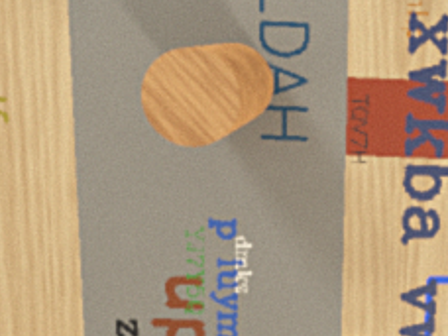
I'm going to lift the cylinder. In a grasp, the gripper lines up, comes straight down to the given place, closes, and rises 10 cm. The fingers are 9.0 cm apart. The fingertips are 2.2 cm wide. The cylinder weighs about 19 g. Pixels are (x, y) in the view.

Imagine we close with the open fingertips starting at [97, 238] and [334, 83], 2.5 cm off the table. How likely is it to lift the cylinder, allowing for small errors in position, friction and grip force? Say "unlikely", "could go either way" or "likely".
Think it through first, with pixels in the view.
Way in: clear.
The fingers overlap it by 3.1 cm from their tips.
They only catch its edge, so the first finger pushes it aside.
Answer: unlikely
